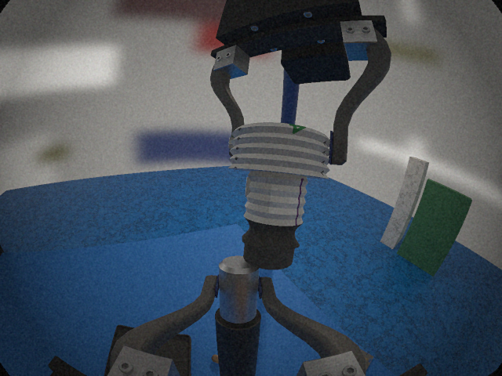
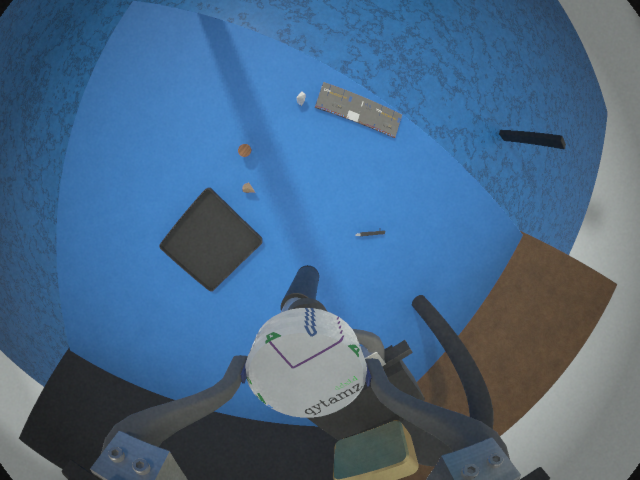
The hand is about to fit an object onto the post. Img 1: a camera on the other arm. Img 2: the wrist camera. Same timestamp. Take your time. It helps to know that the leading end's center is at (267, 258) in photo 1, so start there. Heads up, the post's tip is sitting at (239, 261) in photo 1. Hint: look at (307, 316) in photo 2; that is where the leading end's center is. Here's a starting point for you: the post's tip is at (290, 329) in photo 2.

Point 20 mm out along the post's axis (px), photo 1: (240, 224)

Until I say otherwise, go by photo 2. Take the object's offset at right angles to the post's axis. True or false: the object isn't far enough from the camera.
True

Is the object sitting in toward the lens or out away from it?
in
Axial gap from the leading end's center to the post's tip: 1.1 mm
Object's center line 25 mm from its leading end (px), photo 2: (306, 335)
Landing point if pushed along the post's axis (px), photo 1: (267, 260)
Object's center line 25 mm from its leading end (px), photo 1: (274, 213)

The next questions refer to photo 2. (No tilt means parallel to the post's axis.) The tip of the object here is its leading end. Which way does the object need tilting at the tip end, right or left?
Right

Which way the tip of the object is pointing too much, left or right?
It points too much to the left.
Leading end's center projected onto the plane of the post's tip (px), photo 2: (307, 316)
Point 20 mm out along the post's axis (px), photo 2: (285, 344)
